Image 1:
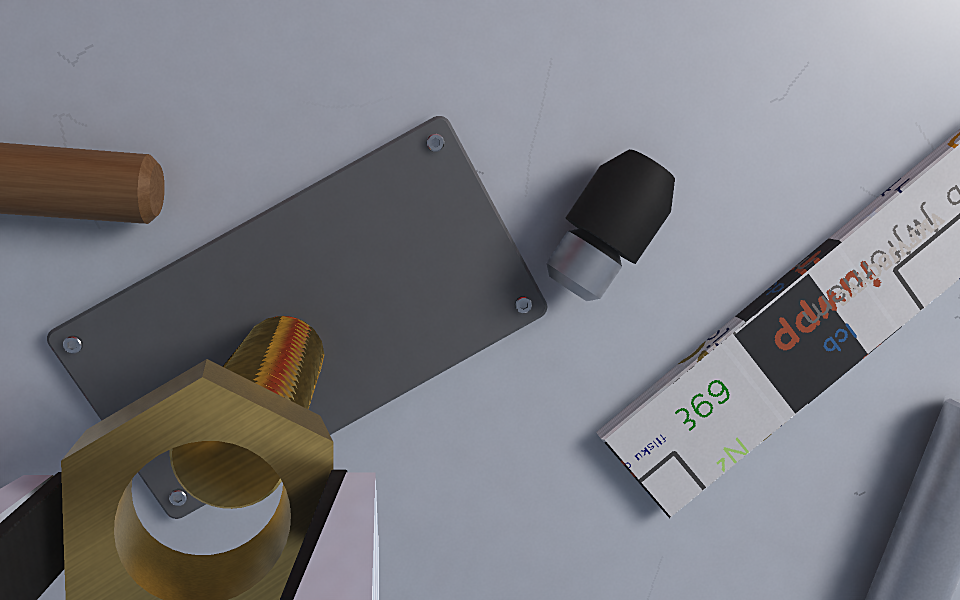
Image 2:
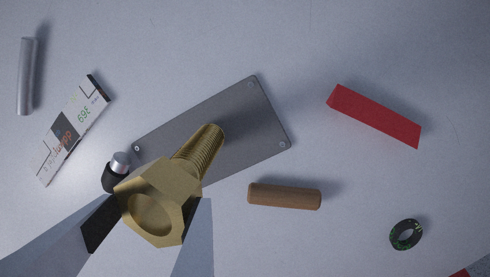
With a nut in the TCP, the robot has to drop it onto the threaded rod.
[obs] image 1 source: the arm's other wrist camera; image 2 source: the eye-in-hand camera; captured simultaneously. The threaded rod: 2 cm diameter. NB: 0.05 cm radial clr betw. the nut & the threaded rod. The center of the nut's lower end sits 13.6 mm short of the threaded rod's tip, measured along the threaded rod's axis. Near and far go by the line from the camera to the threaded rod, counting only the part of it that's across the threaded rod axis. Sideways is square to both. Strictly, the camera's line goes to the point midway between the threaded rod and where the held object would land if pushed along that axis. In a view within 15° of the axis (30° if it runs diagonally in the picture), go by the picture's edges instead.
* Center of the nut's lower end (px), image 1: [209, 484]
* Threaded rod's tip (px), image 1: [229, 455]
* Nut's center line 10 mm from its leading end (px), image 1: [207, 506]
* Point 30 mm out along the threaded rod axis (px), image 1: [181, 543]
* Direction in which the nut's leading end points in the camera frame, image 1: [-0.29, -0.06, 0.95]
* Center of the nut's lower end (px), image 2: [170, 192]
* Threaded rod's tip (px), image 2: [179, 177]
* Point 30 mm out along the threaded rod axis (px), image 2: [155, 210]
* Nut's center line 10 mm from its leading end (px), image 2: [158, 205]
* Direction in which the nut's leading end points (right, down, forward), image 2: [0.30, -0.39, 0.87]
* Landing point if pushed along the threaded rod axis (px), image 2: [180, 179]
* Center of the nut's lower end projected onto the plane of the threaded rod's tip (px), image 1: [228, 450]

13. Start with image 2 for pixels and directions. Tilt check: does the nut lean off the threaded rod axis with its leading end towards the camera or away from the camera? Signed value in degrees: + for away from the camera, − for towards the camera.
-12

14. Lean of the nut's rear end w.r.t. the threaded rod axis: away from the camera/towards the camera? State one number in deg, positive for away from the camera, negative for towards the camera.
12

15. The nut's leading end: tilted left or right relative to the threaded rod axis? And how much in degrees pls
Right, 5 degrees

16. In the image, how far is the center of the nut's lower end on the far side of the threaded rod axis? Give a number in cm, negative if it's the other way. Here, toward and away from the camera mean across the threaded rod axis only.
0.06
